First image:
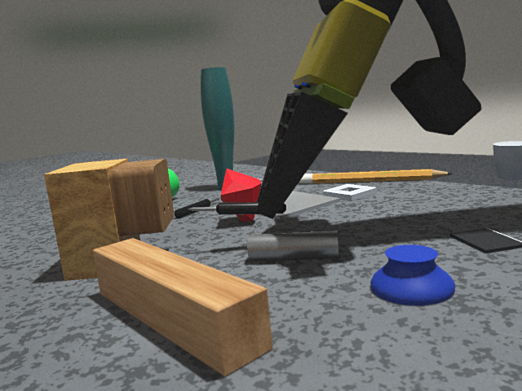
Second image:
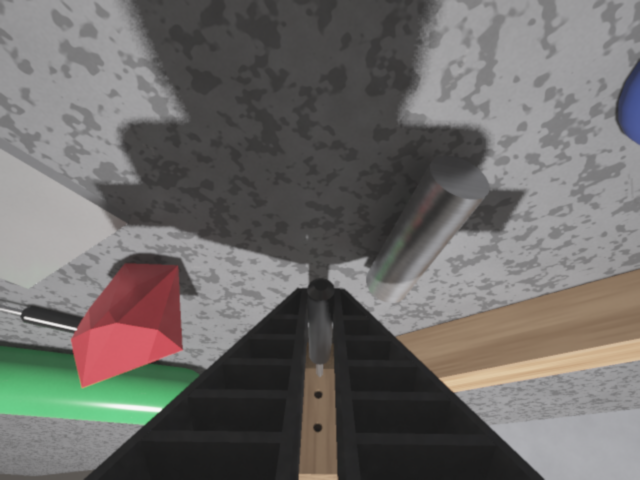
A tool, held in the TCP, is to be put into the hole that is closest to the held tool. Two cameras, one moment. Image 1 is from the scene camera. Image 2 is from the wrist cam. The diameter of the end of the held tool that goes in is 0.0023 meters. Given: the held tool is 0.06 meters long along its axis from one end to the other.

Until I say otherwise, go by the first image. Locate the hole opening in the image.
[168, 205]

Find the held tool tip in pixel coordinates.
[187, 209]

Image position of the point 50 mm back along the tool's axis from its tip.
[269, 207]

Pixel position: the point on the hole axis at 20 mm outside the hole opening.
[201, 202]

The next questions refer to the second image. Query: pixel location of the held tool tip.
[319, 377]

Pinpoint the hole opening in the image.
[318, 394]

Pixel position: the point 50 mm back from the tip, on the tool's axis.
[320, 305]

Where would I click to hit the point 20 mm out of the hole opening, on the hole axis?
[319, 378]

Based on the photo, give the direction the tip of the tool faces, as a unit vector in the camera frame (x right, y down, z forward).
[-0.01, 0.68, 0.74]

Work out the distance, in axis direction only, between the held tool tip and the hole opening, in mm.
11 mm

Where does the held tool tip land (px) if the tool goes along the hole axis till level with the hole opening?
[318, 385]

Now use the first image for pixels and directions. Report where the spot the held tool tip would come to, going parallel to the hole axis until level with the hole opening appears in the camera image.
[169, 211]

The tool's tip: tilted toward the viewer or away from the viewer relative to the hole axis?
toward

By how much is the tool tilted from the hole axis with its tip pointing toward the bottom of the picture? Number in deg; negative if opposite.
-4

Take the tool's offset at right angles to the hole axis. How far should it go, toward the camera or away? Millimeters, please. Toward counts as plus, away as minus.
+1 mm

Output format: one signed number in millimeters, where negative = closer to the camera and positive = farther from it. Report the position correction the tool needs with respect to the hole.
-1

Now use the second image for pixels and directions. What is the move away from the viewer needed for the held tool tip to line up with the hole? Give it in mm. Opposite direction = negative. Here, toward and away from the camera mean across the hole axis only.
-3

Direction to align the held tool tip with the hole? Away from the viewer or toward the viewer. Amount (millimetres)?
toward, 3 mm
